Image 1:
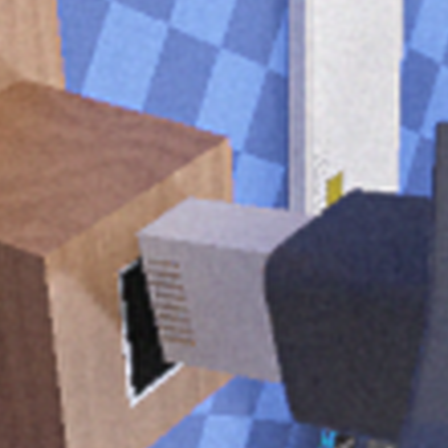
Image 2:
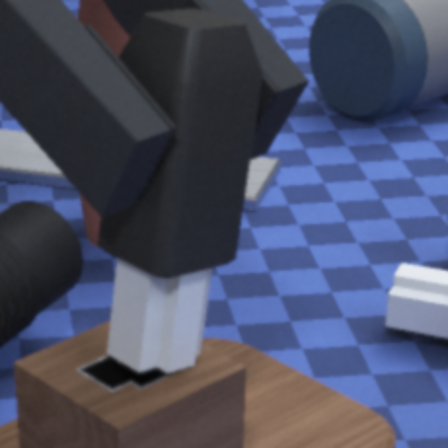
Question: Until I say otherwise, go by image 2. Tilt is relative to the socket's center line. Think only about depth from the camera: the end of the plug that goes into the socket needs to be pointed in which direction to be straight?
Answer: Away from the camera

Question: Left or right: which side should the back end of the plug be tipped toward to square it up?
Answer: Left

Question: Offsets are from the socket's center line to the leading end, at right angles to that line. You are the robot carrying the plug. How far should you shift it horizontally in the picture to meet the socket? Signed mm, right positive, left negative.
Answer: -3.5 mm
